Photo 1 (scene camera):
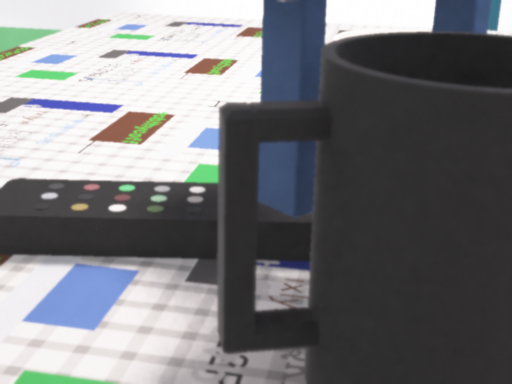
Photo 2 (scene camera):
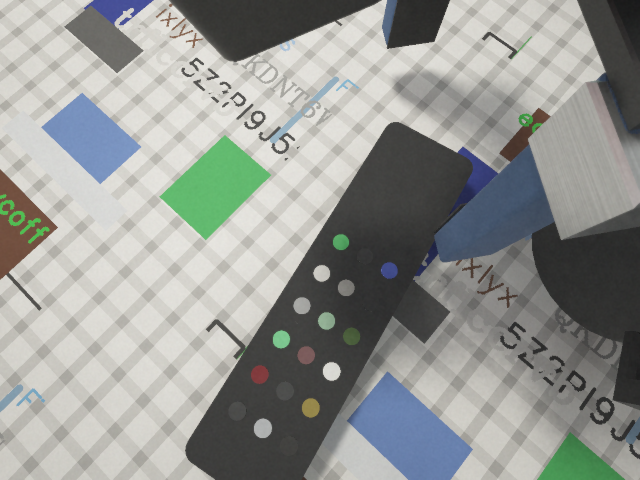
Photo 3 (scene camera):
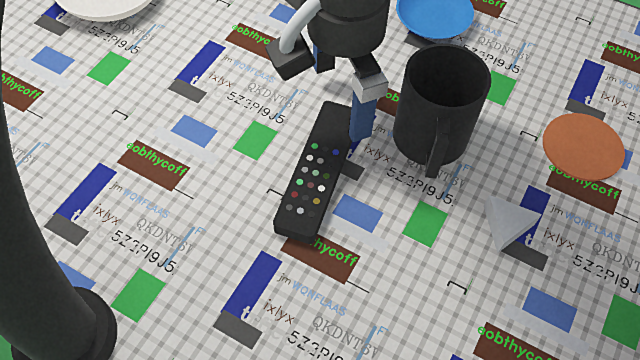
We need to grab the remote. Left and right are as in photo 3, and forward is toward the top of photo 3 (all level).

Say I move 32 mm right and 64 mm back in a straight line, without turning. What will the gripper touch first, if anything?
Nothing
